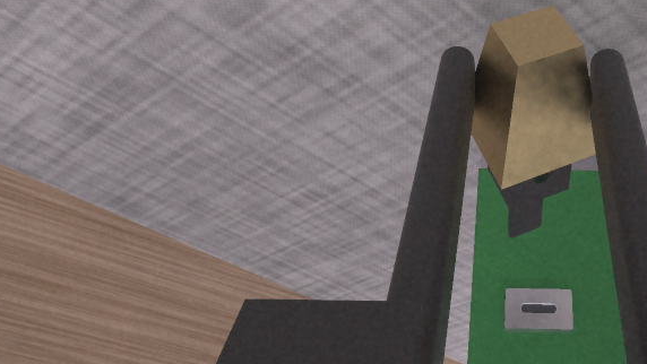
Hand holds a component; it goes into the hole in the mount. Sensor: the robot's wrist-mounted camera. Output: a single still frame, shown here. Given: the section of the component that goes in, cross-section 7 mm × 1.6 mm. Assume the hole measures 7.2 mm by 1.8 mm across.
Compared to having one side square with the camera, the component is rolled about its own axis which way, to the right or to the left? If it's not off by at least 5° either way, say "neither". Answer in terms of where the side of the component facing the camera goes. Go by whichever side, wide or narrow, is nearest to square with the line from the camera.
right
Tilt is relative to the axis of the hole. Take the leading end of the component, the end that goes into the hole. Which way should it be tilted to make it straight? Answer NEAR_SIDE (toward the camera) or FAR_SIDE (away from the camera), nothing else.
FAR_SIDE
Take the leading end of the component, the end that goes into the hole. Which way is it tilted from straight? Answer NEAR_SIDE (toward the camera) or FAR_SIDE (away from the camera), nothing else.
NEAR_SIDE
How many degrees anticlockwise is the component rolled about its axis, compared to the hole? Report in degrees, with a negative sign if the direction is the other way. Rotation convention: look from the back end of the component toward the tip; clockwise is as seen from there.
26
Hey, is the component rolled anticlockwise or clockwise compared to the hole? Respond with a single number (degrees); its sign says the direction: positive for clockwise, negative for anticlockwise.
-26
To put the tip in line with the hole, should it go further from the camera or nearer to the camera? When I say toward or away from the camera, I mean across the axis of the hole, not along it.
nearer
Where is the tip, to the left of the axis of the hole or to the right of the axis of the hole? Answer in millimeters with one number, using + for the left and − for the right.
4
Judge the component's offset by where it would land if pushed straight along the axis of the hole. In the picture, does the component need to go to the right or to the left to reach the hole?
It needs to go to the right.
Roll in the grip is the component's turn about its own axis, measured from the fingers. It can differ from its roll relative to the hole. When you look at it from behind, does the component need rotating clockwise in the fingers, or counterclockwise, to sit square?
clockwise
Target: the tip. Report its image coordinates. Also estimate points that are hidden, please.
(524, 229)
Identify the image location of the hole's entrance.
(538, 308)
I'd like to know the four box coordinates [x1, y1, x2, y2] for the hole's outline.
[521, 303, 556, 313]
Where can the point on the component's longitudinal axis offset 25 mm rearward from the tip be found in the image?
(529, 152)
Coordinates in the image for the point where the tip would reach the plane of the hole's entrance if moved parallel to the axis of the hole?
(522, 265)
